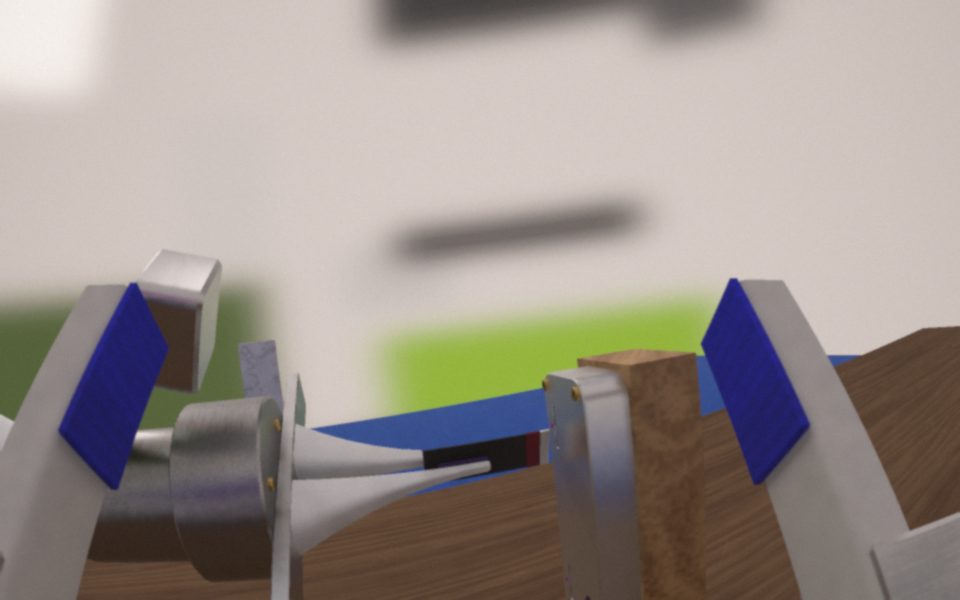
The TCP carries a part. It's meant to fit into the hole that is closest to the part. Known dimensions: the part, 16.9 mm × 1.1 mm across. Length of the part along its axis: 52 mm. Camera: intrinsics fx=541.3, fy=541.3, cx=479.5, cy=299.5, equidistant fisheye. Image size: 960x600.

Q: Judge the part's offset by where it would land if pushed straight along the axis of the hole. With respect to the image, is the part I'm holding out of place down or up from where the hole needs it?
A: down

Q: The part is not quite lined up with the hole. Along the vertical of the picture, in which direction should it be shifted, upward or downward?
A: Upward

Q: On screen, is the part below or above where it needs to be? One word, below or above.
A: below
